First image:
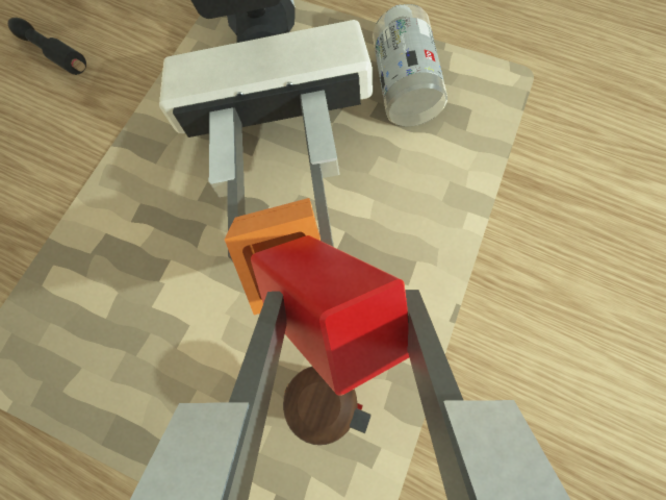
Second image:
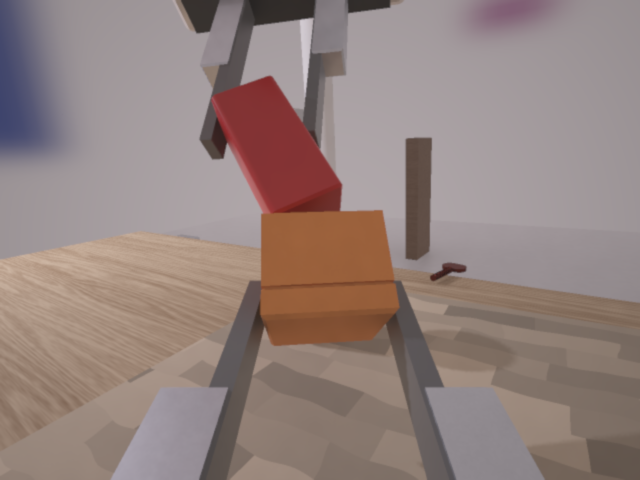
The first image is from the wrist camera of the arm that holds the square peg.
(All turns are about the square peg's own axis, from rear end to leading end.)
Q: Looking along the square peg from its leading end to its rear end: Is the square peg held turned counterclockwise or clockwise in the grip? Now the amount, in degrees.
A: clockwise, 10°
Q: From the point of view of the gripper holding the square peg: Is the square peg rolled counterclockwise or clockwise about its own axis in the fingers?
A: counterclockwise
